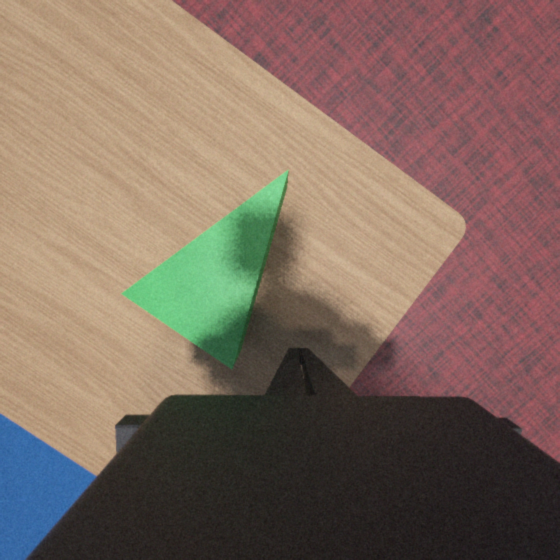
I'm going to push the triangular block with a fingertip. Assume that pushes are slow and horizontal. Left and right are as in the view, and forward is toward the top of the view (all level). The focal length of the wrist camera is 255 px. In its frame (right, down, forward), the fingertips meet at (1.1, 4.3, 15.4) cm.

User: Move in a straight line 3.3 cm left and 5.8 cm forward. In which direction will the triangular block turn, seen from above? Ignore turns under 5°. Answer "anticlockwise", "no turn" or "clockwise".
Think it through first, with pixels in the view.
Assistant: The push goes from (298, 350) to (242, 253).
In the view, it goes mostly up.
The center of mass is at (220, 277).
The push's line passes right of the center of mass.
Pushing up, right of the center of mass, turns it counterclockwise.
Answer: anticlockwise

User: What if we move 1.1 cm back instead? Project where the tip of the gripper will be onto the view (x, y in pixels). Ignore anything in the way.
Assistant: (298, 367)
